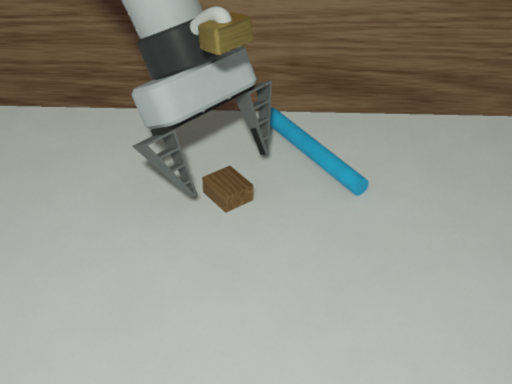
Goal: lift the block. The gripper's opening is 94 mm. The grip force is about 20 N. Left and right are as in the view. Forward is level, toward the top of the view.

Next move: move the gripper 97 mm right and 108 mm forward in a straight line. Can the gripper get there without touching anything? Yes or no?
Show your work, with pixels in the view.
Path of the gripper's tip: (230, 173) to (318, 117)
Height above the table: 16 mm to 16 mm
After 19 mm, a finger hits the block at (211, 185).
Answer: No
